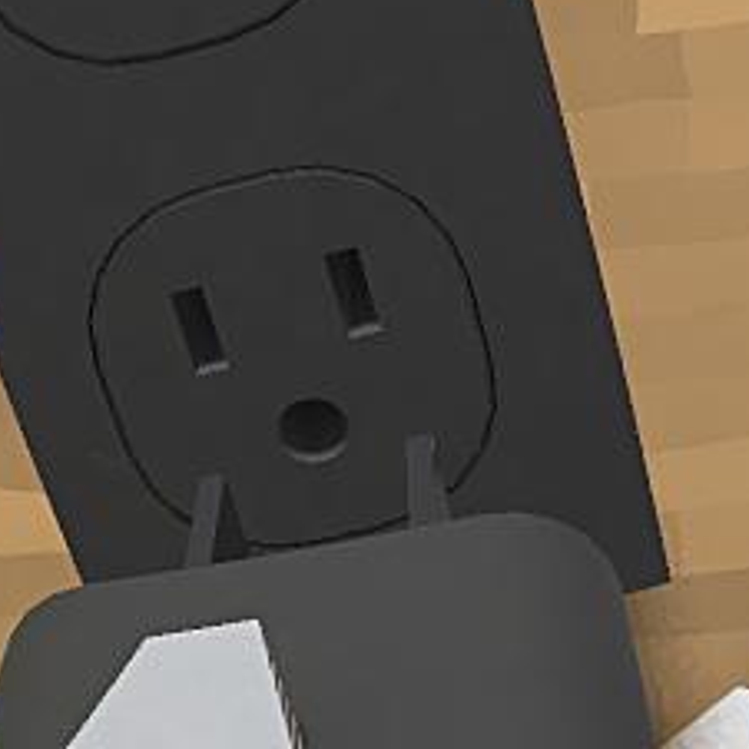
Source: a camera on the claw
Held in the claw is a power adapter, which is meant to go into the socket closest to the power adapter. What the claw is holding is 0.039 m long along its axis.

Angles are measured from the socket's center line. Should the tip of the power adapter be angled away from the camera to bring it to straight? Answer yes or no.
yes

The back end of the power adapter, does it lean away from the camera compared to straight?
Yes

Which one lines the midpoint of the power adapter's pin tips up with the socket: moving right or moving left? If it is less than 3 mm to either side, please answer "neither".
left

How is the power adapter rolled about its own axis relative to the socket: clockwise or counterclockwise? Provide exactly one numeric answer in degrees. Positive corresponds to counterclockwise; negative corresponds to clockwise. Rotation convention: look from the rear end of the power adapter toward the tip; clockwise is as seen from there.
-2

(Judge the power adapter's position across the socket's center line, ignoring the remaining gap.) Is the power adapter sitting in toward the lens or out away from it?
in

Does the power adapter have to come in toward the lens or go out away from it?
out
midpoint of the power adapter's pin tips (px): [346, 561]
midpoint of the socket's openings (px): [293, 368]
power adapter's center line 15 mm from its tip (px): [342, 715]
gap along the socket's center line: 30.0 mm
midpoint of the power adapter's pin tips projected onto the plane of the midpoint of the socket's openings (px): [347, 360]
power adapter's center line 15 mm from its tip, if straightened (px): [344, 706]
